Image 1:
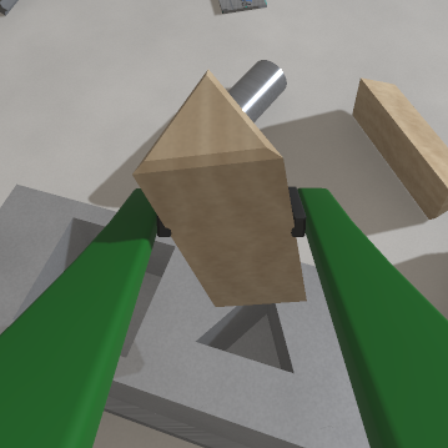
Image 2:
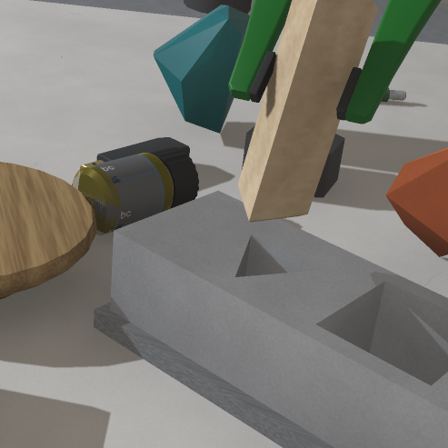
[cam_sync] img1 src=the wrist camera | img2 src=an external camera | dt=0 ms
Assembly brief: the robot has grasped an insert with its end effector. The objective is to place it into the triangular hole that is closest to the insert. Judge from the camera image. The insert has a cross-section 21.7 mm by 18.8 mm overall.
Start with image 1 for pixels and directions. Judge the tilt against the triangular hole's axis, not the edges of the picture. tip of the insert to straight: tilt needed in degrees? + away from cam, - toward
-4°

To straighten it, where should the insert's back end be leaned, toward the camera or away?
It should be leaned away from the camera.

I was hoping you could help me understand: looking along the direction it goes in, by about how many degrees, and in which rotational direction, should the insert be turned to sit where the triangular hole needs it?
18° clockwise

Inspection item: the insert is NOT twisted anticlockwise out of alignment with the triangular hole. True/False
False

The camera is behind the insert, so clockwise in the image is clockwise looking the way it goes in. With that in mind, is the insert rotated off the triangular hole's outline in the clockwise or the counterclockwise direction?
It's rotated off in the counterclockwise direction.

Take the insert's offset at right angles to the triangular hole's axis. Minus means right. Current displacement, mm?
-1.9 mm

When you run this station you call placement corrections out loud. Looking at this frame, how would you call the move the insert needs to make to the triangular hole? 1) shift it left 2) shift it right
1

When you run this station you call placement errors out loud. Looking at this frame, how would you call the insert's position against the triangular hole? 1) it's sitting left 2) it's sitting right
2

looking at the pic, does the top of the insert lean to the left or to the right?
left

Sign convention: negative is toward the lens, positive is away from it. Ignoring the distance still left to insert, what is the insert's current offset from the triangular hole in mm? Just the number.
5.7
